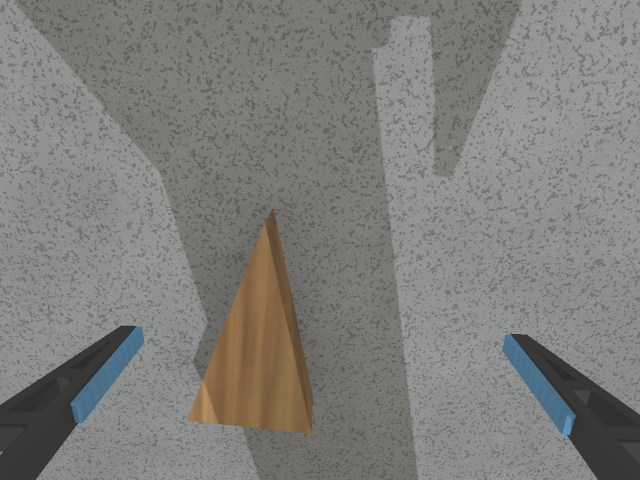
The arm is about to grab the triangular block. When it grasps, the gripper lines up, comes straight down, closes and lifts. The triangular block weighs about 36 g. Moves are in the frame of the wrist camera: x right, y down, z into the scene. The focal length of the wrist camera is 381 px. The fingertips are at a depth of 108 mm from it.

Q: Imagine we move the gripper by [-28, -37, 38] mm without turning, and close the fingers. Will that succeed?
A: Yes

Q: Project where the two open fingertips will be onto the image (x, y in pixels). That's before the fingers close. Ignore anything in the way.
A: [118, 214] and [382, 219]

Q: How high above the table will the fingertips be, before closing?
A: 13 mm

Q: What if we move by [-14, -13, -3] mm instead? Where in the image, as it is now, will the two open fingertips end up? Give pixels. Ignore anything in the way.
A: [88, 289] and [459, 297]

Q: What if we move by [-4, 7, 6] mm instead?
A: [141, 353] and [480, 361]
